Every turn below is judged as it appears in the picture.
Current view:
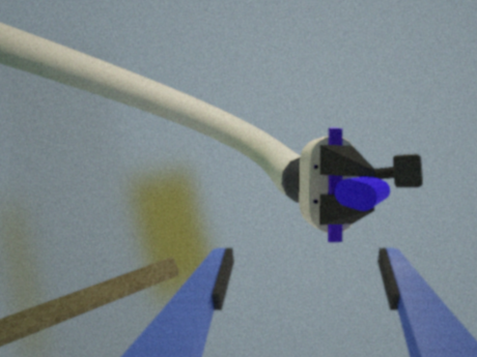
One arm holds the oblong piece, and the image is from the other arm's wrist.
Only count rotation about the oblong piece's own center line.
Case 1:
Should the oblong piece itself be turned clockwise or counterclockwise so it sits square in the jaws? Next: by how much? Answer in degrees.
14° counterclockwise
